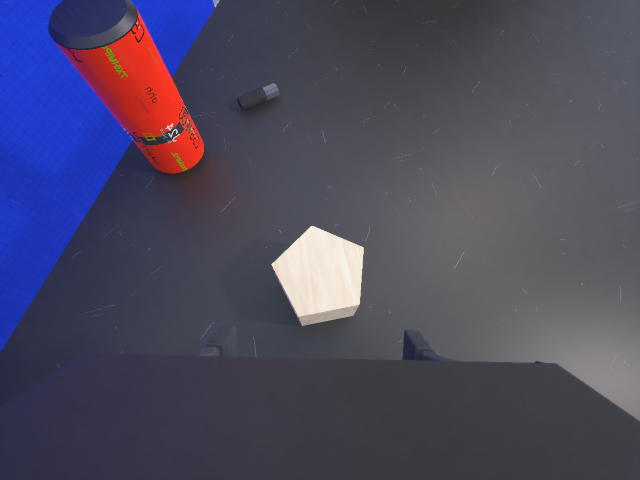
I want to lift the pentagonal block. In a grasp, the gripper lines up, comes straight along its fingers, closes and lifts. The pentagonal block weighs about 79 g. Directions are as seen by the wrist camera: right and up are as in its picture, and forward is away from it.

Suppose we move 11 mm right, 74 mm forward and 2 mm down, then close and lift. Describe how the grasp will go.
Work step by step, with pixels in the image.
Open fingertips: (279, 312) and (391, 314)
Their height above the table: 29 mm
Way in: clear.
The fingers overlap it by 15 mm from their tips.
They meet a corner or a slope.
That's too steep for friction to hold.
Answer: It slips out as the fingers close.

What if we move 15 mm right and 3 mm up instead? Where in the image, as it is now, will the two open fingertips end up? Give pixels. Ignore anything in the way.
(266, 335) and (433, 339)

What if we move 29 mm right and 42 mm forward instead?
(302, 320) and (433, 323)

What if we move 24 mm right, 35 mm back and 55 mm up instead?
(277, 224) and (493, 228)

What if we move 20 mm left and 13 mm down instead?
(194, 370) and (360, 373)
